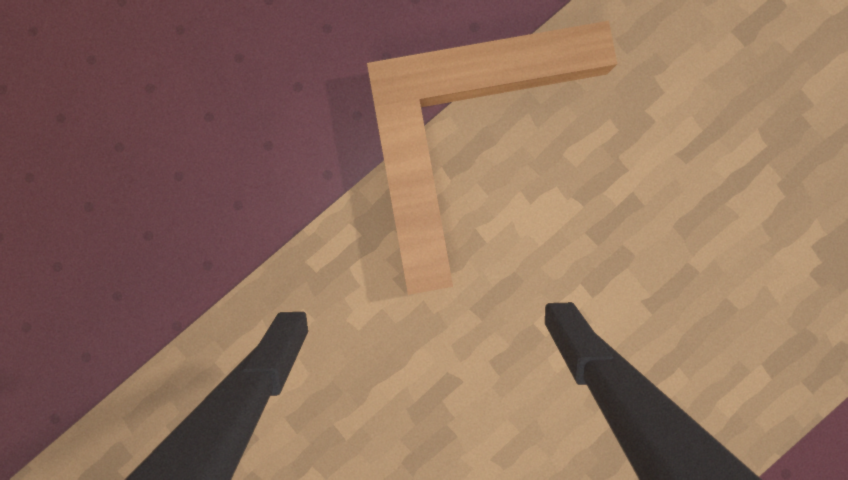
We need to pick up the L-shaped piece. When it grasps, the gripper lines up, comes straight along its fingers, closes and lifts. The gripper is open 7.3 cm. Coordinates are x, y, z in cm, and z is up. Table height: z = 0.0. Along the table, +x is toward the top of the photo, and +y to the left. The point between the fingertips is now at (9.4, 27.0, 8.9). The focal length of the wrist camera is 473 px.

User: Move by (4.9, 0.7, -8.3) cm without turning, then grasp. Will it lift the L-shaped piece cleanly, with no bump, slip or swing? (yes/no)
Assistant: yes

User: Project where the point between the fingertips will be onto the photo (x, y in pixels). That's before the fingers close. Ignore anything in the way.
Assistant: (410, 196)
